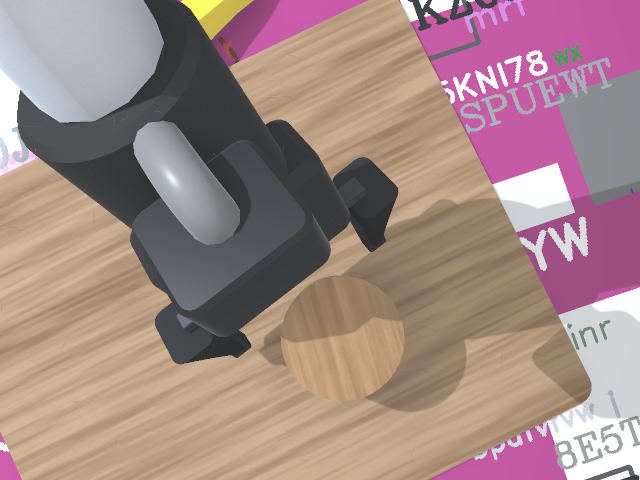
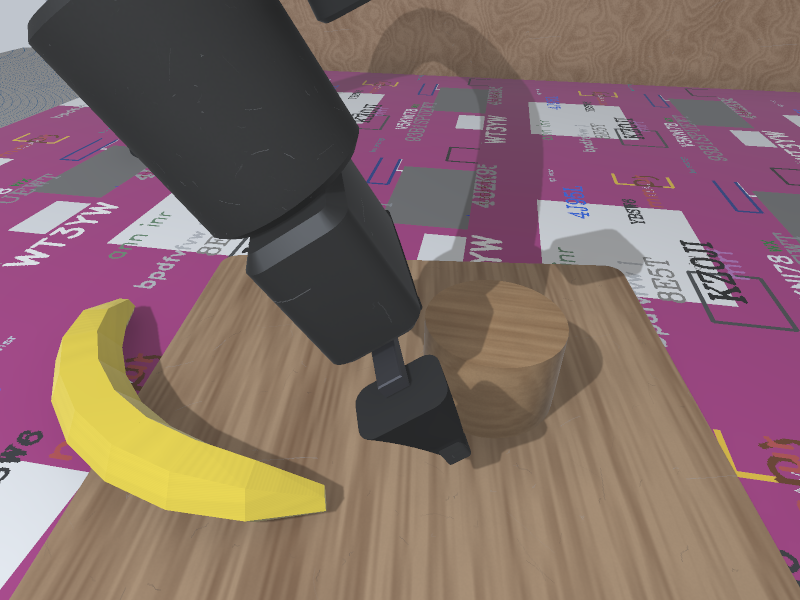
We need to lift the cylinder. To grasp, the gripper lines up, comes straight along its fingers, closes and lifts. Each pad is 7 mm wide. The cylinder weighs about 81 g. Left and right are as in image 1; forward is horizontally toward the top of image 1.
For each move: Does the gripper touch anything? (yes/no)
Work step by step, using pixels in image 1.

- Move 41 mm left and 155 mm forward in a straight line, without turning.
Path of the gripper's tip: (307, 293) to (235, 20)
Height above the table: 19 mm to 19 mm
After 134 mm, a finger hits the banana at (153, 100).
Answer: yes
